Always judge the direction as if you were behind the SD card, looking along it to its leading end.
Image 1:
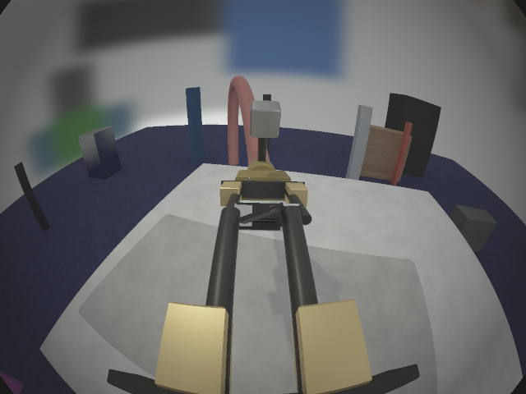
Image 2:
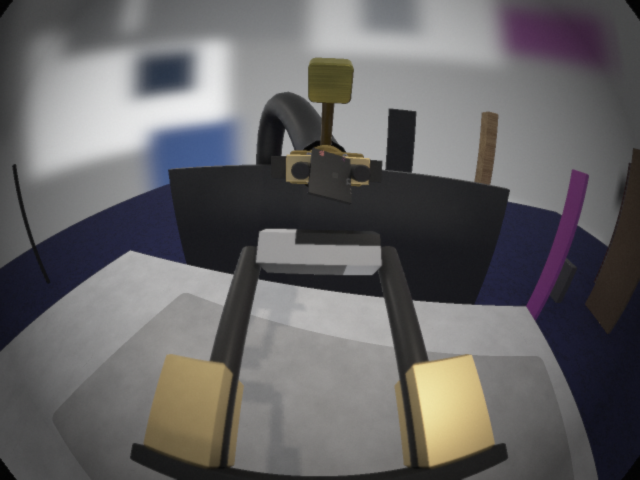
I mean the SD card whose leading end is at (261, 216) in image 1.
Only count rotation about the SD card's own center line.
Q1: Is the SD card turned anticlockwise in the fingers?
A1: Yes

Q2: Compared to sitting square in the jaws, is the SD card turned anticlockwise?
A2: Yes
